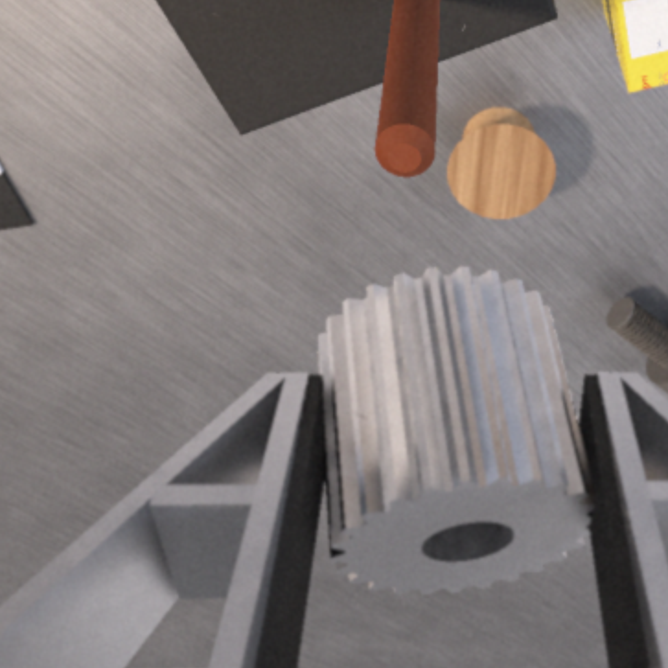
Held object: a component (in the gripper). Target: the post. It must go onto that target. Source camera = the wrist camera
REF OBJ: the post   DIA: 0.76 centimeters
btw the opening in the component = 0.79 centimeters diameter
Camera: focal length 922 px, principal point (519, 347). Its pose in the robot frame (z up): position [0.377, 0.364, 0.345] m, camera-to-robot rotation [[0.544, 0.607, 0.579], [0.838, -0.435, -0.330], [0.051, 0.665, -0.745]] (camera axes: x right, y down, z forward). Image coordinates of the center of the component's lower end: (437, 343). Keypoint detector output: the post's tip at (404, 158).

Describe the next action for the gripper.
Swing the component's tail end 9° left and 13° closer to the camera, pivoting on its leading end. Shift the component 4.6 mm left. Then push it straight on.

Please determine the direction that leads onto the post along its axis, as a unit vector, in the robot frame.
[0.00, 0.00, -1.00]

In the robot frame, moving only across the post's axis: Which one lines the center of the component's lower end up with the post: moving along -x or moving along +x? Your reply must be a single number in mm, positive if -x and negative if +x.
+2.6

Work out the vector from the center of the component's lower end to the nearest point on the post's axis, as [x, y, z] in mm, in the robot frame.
[-2.6, -3.8, 0.0]

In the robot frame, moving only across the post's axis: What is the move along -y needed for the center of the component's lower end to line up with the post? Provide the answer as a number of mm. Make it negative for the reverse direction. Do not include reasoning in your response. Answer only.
+3.8

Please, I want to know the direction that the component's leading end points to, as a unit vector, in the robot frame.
[-0.26, 0.02, -0.96]

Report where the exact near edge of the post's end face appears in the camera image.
(405, 143)

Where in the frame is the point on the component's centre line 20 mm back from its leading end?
(467, 534)

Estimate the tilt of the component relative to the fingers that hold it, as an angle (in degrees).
17°

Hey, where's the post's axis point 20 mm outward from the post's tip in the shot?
(396, 252)

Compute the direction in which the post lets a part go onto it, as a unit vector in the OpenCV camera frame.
[-0.05, -0.66, 0.75]

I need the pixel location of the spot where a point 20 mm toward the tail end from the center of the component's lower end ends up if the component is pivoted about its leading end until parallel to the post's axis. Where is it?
(433, 507)

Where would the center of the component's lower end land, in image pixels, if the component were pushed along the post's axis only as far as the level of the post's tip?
(441, 158)

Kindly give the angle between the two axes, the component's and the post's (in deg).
15°
